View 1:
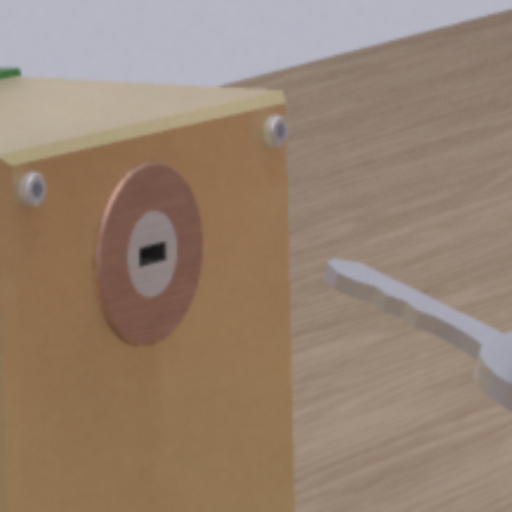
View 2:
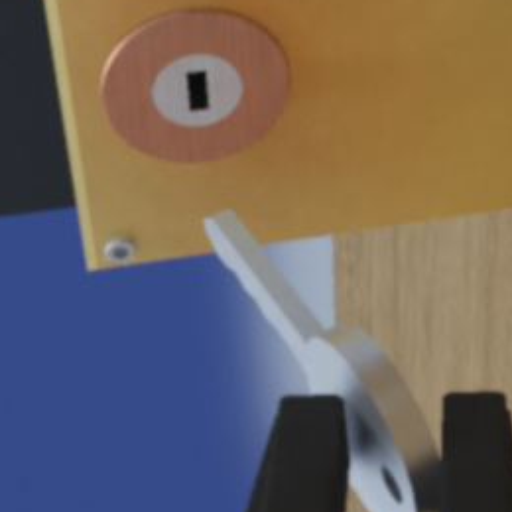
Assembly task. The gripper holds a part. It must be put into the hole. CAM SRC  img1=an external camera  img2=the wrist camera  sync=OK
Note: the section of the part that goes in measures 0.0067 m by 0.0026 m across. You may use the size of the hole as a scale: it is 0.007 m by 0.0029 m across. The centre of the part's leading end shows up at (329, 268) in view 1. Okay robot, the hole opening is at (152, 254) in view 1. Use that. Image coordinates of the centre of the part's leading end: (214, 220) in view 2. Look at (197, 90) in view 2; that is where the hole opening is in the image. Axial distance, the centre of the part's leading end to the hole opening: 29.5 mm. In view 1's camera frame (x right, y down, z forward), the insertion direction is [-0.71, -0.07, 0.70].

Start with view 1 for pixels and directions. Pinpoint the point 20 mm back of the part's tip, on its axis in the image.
(447, 327)

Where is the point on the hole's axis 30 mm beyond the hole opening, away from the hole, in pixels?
(329, 269)

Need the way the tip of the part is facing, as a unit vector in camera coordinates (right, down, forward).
[-0.69, -0.40, 0.61]

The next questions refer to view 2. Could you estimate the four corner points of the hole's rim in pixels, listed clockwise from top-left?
(185, 72), (206, 70), (209, 109), (189, 111)

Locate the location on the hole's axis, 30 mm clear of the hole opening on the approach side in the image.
(215, 227)

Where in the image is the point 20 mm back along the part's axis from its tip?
(290, 320)

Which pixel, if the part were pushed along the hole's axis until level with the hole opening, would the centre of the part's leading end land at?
(197, 86)

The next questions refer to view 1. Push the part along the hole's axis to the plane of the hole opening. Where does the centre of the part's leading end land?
(155, 253)

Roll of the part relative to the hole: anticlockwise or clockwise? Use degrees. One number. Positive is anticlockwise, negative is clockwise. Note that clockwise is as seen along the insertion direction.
4

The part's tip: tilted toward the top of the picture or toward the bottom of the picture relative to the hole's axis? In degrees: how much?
20° up

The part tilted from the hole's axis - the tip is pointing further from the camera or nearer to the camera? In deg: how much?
4° nearer
